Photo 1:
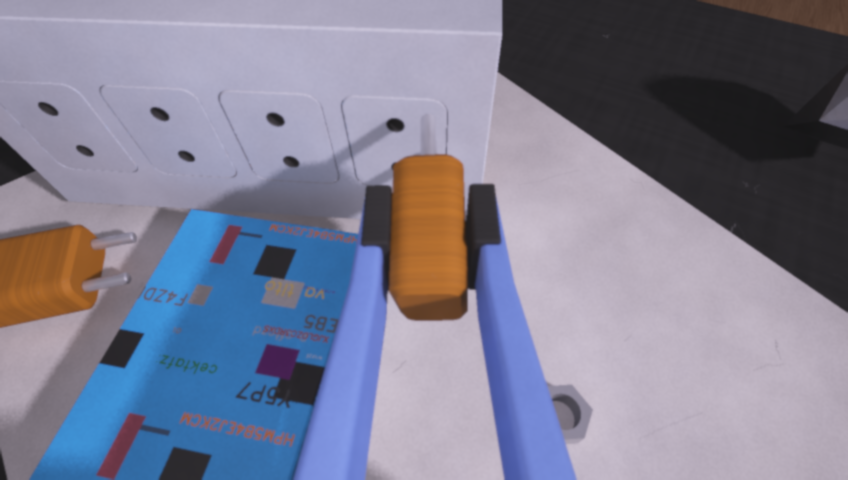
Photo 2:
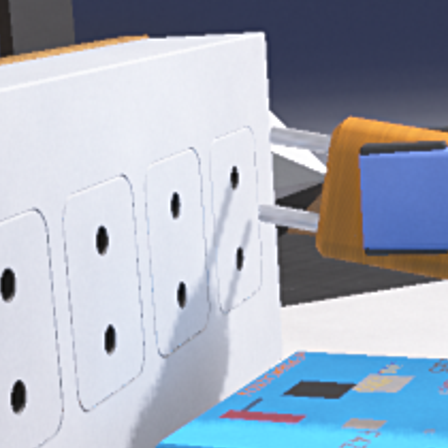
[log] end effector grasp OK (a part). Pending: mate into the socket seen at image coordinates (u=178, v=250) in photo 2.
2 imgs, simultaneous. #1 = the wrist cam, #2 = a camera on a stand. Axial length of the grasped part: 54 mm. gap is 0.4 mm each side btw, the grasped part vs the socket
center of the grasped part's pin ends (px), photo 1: [430, 137]
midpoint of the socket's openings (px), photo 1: [283, 141]
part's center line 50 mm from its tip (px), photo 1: [431, 295]
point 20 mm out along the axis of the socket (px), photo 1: [266, 187]
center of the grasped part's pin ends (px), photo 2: [265, 173]
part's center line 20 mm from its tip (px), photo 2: [347, 188]
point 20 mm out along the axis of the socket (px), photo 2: [270, 250]
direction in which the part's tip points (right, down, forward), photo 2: [-0.95, -0.19, 0.24]
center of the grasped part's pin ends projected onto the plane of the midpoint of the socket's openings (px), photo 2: [250, 174]
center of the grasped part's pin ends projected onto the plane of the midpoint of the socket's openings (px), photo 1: [431, 128]

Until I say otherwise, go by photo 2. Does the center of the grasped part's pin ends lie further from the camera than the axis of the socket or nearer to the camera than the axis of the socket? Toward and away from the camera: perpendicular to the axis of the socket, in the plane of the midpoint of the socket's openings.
further

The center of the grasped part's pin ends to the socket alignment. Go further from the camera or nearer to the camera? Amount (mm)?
nearer, 47.5 mm

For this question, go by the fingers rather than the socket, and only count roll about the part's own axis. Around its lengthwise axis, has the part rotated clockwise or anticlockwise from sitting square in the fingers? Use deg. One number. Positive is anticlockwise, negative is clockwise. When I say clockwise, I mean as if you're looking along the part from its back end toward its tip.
+4

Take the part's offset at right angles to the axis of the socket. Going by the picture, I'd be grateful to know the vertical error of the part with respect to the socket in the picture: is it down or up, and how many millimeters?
Up, 16.9 mm

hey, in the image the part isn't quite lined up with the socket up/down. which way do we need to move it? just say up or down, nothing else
down

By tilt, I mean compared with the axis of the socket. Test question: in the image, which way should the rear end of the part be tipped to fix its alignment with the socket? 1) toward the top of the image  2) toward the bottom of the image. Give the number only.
1

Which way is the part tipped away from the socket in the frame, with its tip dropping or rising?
rising

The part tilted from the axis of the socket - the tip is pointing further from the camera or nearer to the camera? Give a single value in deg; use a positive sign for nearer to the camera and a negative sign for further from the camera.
+7
